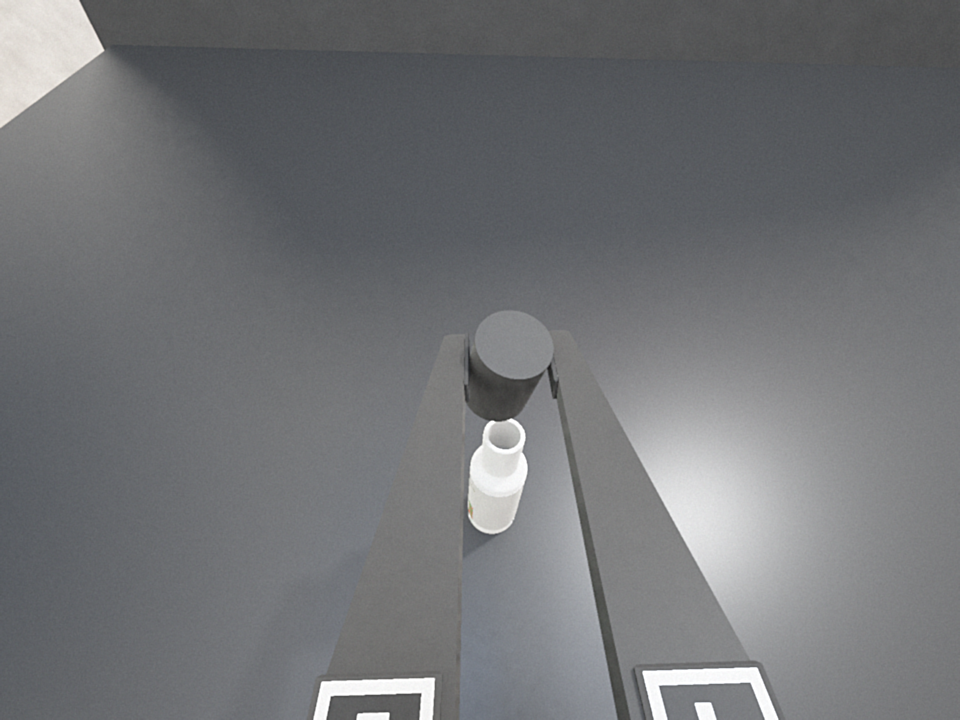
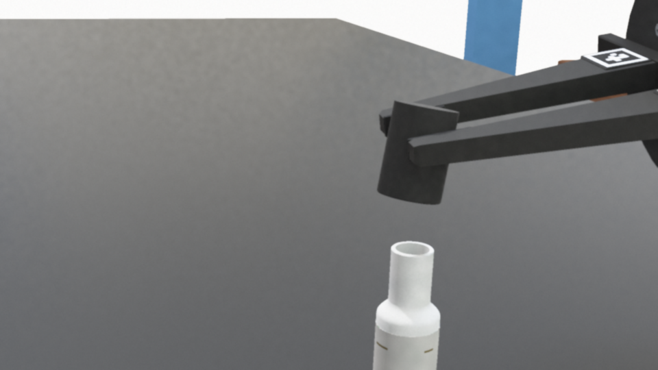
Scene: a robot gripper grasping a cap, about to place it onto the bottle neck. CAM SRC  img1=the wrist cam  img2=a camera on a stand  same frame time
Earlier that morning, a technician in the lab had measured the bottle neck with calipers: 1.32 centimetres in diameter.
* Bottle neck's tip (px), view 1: [504, 434]
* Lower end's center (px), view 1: [495, 391]
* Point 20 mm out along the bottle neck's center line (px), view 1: [510, 399]
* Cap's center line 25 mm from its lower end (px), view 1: [512, 348]
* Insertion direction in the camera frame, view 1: [-0.05, 0.65, 0.76]
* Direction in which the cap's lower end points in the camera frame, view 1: [-0.15, 0.50, 0.85]
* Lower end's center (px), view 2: [408, 197]
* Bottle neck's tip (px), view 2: [412, 248]
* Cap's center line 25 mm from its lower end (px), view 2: [425, 114]
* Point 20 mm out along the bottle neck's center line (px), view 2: [416, 186]
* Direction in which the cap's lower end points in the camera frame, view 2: [-0.18, 0.97, 0.15]
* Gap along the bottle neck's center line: 18.2 mm
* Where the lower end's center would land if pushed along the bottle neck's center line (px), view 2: [404, 254]
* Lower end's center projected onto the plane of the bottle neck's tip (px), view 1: [491, 423]
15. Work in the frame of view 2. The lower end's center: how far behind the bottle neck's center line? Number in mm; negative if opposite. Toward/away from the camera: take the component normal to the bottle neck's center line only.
-5.3
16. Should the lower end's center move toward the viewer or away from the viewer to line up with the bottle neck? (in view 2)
Away
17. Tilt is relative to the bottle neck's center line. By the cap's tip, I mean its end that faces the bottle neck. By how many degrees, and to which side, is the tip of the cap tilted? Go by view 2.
8° to the left
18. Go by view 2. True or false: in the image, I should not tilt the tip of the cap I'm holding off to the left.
True
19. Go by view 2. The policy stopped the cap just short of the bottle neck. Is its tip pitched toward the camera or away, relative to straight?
Its tip is pitched toward the camera.
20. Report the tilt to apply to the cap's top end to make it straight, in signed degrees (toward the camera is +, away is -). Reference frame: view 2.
+9°
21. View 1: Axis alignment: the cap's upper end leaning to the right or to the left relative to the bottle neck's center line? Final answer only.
Right
